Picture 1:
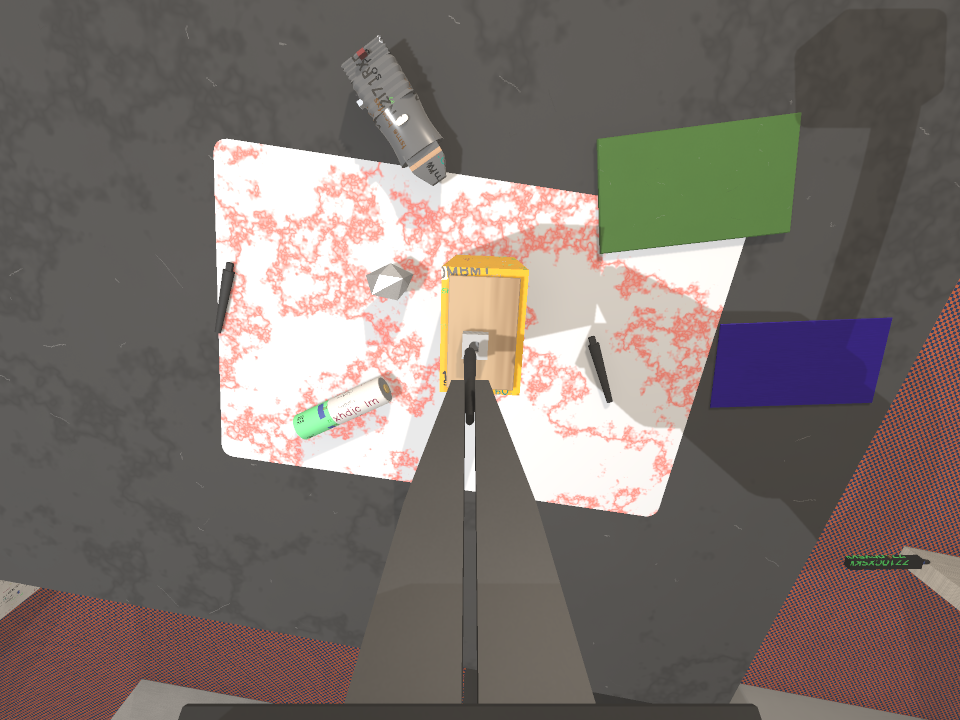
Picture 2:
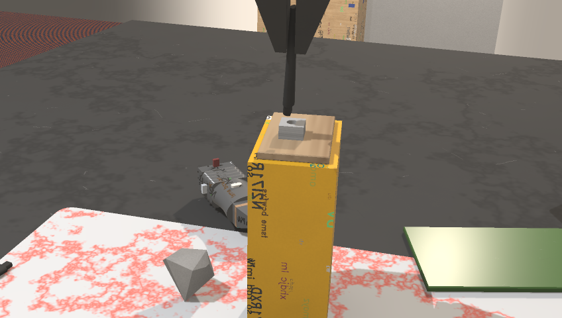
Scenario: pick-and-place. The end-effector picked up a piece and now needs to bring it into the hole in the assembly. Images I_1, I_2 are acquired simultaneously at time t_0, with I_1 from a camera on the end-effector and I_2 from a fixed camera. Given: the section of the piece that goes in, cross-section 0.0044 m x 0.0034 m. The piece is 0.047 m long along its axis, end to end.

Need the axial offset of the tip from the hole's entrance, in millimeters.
4 mm
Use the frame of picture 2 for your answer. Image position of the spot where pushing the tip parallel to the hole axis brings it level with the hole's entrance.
(287, 122)
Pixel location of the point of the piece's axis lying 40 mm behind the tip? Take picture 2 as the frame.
(293, 23)
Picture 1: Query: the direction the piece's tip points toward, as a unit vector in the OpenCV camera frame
[0.00, -0.47, 0.88]
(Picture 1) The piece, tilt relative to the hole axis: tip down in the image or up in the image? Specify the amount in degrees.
up, 10.9 degrees
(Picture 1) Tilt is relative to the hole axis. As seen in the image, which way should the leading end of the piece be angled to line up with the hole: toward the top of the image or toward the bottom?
bottom
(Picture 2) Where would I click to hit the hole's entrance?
(292, 122)
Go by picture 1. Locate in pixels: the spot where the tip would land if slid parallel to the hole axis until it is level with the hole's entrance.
(470, 349)
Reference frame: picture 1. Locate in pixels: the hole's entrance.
(474, 347)
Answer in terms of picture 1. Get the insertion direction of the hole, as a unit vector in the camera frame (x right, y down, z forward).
[0.03, -0.30, 0.95]
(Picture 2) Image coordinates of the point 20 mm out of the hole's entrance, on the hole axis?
(294, 76)
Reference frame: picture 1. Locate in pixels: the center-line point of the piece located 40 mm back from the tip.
(469, 407)
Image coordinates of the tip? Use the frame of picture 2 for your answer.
(288, 113)
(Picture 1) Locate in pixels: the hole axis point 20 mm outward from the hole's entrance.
(473, 361)
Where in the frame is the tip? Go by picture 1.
(469, 352)
